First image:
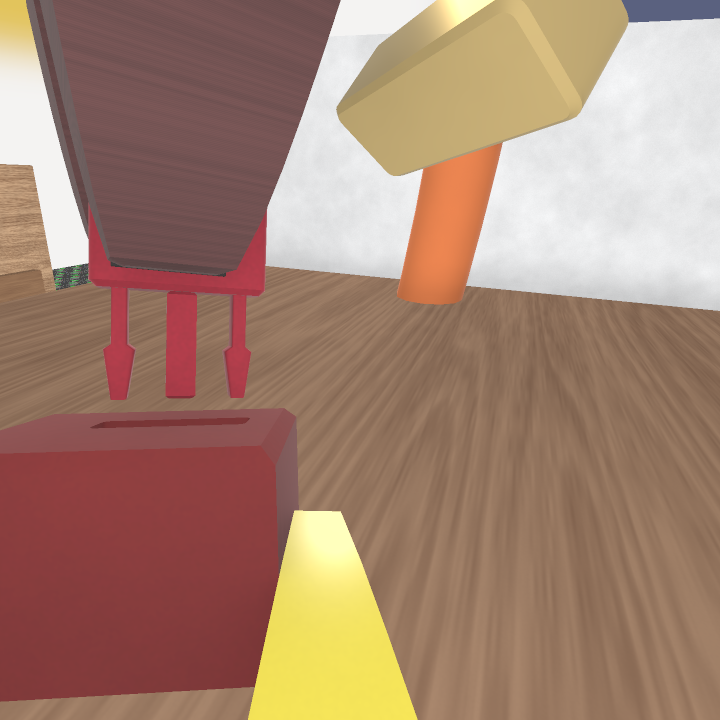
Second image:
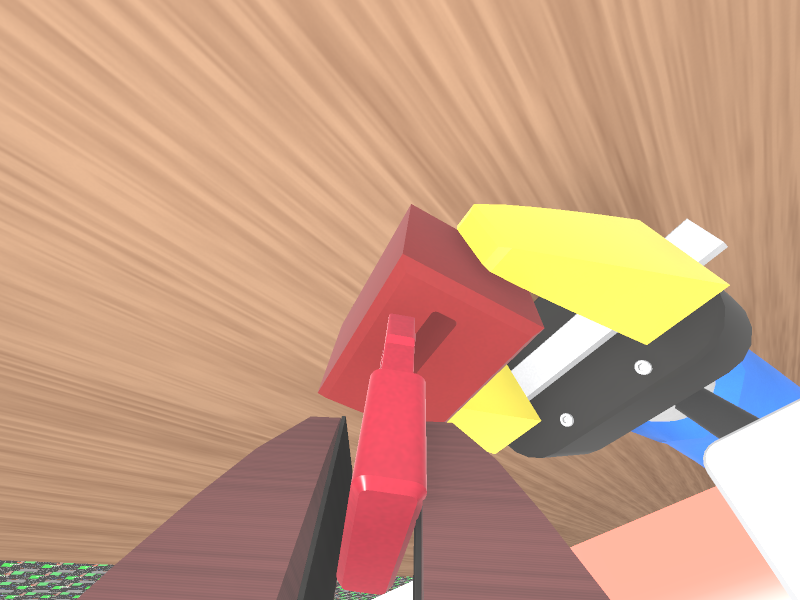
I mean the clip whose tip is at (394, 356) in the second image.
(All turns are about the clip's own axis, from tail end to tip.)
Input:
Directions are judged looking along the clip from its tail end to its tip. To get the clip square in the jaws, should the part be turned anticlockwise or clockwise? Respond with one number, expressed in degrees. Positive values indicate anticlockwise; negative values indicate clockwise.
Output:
9
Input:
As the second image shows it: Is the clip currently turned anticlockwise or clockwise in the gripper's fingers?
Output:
clockwise
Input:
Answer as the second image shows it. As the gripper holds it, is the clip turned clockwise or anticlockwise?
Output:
clockwise
